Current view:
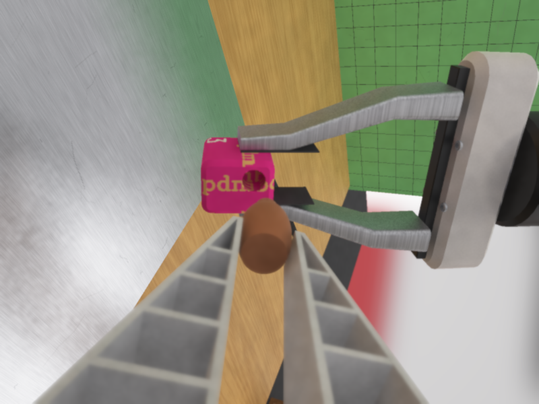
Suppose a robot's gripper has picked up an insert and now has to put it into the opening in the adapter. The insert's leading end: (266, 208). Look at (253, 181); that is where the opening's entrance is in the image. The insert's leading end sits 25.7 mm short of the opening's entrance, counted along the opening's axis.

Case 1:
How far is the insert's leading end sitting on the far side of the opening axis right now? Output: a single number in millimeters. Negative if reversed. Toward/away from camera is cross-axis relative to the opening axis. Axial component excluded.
+1.2
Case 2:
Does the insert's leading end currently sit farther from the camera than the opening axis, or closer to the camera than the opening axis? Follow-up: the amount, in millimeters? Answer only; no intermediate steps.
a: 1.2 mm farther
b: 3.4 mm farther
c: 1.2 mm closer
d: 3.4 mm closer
a
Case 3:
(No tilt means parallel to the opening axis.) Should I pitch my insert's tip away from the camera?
No.
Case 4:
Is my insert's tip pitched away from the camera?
Yes.
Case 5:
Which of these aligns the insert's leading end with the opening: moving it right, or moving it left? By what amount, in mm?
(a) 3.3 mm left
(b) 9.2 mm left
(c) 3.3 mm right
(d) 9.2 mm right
a
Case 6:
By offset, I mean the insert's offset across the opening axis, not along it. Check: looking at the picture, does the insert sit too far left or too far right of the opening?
Too far right
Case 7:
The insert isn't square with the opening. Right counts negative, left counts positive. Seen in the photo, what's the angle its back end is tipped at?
5°
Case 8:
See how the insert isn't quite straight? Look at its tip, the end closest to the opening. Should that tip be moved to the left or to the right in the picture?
Left
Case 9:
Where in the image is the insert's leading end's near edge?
(264, 198)
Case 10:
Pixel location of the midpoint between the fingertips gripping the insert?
(263, 242)
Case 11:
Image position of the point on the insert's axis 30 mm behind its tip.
(264, 243)
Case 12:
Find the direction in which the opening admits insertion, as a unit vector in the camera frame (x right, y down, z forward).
[-0.09, -0.44, 0.89]
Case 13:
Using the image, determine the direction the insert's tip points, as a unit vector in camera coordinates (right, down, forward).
[0.01, -0.39, 0.92]
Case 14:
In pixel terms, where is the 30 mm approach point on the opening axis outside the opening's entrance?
(258, 211)
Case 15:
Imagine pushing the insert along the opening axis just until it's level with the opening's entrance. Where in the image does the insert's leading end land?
(261, 182)
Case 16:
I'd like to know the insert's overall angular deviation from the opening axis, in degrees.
7°
